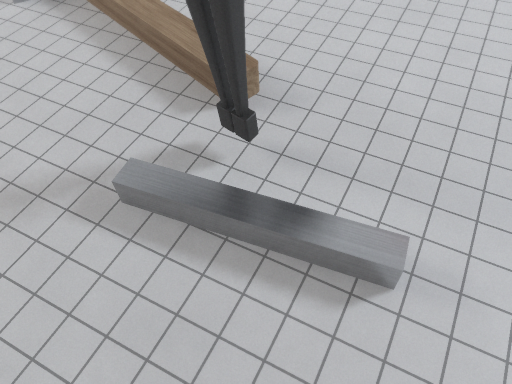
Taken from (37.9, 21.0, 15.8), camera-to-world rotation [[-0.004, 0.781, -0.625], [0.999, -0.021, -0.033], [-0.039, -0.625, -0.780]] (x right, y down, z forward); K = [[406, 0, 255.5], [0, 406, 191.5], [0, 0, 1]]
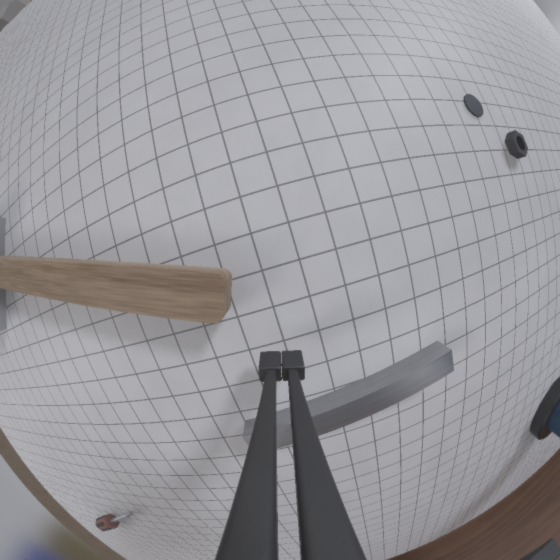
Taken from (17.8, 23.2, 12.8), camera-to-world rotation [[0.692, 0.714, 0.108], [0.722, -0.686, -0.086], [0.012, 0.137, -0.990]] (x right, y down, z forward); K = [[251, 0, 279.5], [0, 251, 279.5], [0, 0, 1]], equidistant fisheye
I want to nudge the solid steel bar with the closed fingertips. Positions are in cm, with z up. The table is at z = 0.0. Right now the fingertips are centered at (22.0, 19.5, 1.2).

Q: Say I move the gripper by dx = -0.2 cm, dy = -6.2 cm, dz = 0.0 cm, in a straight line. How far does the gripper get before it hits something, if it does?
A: All the way

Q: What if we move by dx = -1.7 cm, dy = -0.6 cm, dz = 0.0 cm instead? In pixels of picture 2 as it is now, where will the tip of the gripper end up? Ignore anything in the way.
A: (248, 342)
